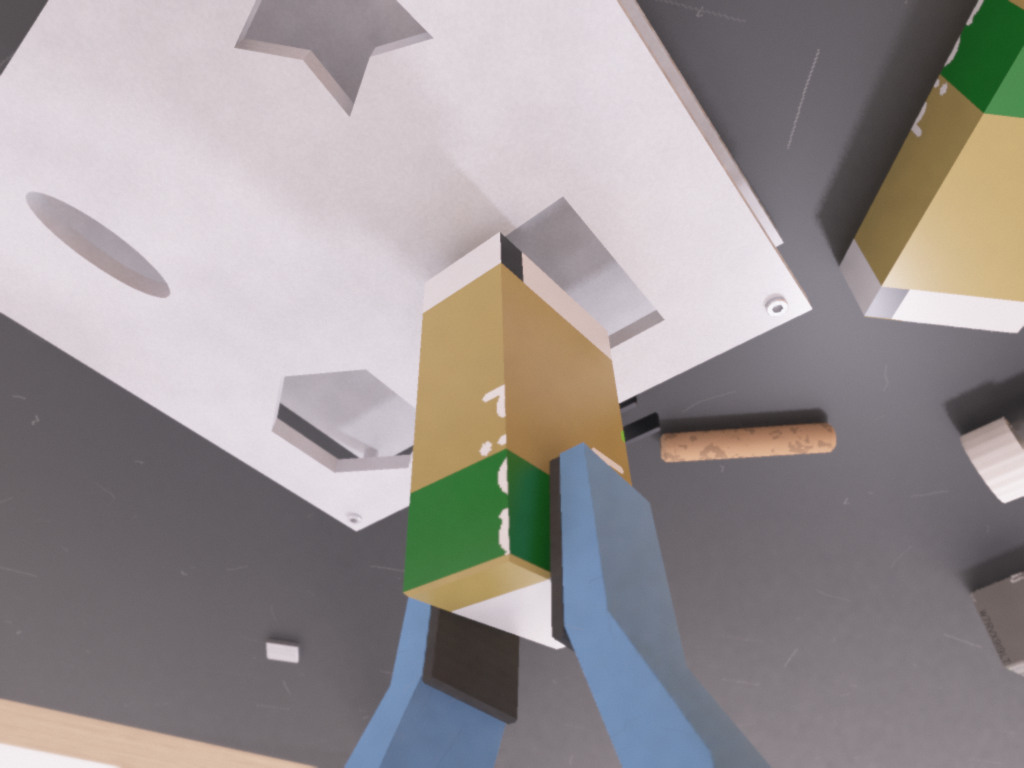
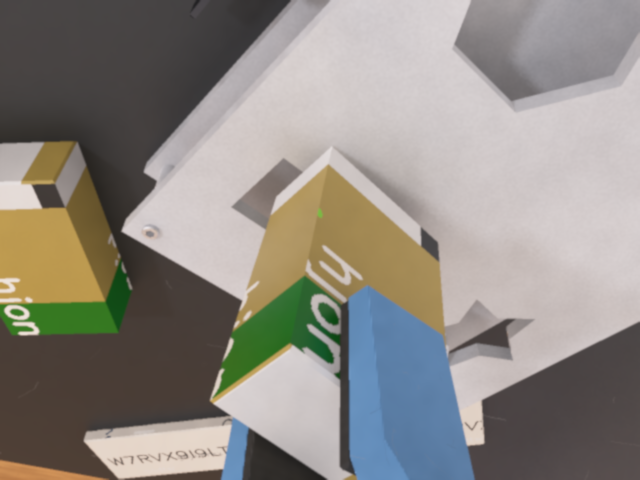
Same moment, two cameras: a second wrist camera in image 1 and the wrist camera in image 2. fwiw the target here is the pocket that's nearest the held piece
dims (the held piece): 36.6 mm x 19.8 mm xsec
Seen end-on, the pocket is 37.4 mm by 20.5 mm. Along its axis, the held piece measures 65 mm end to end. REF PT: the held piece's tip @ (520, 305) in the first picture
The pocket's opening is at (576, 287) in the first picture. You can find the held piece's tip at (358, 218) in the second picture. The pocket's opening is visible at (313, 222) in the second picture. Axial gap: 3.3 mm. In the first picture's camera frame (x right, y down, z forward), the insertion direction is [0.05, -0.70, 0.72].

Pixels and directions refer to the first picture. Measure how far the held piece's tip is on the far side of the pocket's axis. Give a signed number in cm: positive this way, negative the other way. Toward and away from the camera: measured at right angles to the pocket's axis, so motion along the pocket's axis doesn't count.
+0.26
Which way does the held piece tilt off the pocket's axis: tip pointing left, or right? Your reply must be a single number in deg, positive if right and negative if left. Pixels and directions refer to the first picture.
-5
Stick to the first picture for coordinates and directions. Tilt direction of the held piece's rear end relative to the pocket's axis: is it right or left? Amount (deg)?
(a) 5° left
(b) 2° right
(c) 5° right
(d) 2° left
c
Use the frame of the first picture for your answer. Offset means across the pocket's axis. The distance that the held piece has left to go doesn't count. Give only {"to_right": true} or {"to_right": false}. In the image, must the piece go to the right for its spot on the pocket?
{"to_right": true}
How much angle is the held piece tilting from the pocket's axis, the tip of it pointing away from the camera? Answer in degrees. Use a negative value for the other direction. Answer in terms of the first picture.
-8
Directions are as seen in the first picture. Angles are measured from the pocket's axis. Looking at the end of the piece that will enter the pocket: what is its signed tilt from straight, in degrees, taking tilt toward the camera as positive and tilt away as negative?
8°
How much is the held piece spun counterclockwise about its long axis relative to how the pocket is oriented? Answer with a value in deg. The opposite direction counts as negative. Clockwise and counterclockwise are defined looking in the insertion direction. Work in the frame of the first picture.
0
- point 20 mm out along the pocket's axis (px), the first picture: (578, 349)
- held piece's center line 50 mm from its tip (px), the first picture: (531, 523)
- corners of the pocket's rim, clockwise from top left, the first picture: (481, 252), (563, 196), (664, 319), (587, 361)
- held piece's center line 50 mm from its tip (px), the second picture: (341, 369)
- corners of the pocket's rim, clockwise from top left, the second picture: (230, 207), (283, 157), (392, 237), (338, 277)
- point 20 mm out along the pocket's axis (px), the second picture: (311, 279)
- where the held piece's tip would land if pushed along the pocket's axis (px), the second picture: (357, 209)
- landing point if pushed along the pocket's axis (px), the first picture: (521, 296)
